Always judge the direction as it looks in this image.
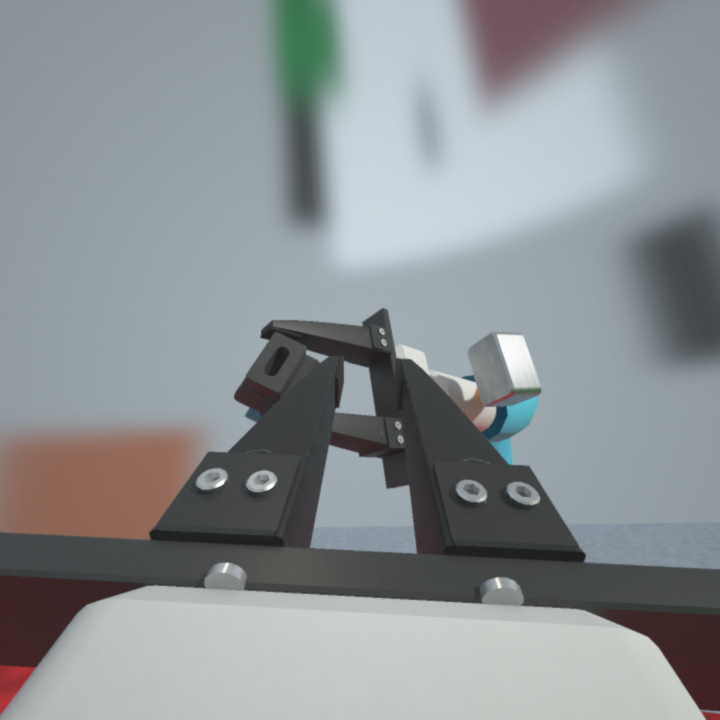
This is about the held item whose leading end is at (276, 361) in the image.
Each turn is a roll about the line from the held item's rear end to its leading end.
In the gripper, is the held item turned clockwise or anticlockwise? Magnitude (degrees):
clockwise, 31.0°

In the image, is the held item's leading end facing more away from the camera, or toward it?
toward
